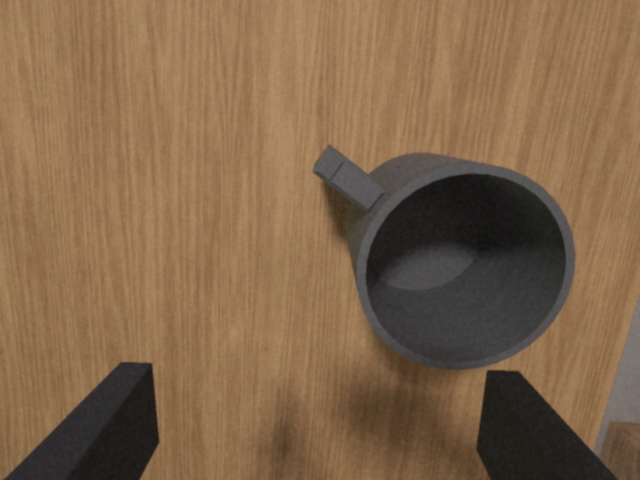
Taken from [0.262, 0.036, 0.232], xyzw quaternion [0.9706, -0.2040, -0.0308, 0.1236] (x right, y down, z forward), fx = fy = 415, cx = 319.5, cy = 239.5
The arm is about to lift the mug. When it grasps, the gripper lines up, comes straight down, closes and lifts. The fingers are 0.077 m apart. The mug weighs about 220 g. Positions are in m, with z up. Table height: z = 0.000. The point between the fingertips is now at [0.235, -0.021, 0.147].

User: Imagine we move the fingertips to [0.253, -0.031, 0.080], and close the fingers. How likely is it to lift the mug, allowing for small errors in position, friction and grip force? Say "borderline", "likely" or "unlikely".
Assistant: borderline

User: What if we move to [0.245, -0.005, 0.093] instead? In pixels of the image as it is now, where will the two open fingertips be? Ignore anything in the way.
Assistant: [219, 260] and [437, 265]

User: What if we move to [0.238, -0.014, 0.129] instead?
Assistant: [180, 338] and [460, 344]

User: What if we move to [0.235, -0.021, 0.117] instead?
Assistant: [194, 342] and [445, 347]

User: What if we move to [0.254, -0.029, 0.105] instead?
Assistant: [265, 324] and [495, 329]
